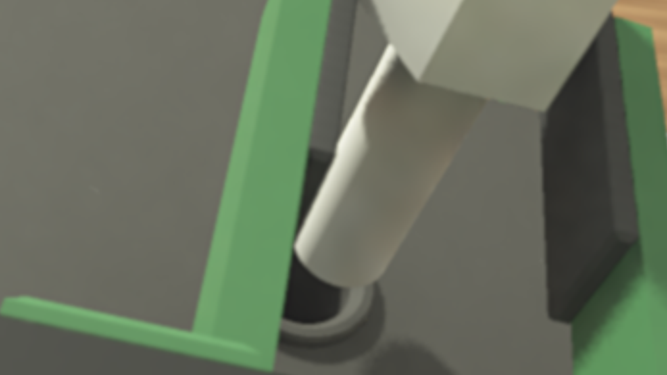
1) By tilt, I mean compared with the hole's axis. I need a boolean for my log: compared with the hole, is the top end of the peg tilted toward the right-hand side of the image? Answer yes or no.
yes
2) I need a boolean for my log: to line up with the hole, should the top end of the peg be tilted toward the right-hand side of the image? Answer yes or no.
no
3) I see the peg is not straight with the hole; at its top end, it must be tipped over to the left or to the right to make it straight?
It must be tipped to the left.
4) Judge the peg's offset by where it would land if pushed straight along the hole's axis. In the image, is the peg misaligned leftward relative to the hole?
No
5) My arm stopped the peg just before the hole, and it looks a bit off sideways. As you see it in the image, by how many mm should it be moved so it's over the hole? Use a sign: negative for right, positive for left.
+2.2 mm
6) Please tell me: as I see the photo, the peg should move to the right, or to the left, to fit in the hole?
To the left
